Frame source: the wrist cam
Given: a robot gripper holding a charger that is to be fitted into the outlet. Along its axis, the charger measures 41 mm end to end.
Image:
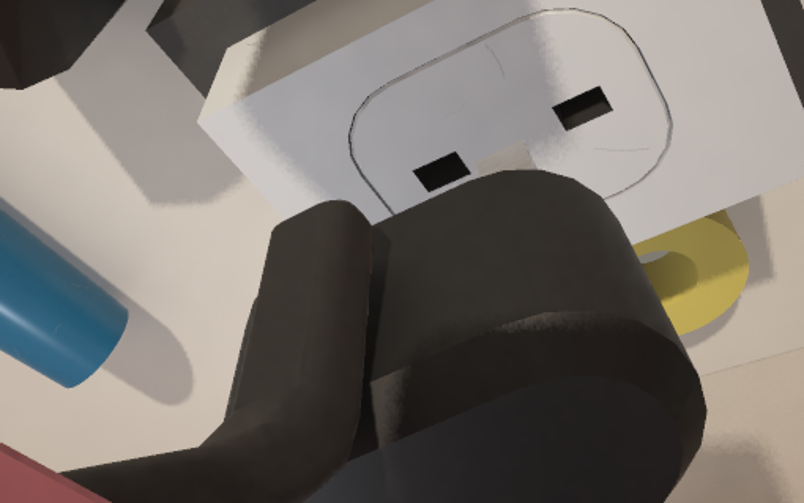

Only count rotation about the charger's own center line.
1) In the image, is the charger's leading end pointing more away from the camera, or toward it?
away

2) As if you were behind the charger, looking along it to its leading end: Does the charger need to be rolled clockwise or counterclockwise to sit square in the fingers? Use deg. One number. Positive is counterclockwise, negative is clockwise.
8.7

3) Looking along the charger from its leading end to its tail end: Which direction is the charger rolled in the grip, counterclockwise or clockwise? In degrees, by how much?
counterclockwise, 8.7°

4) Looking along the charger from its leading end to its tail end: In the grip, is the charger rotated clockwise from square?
no

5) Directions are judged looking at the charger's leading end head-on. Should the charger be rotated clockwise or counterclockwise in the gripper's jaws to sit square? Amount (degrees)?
clockwise, 8.7°
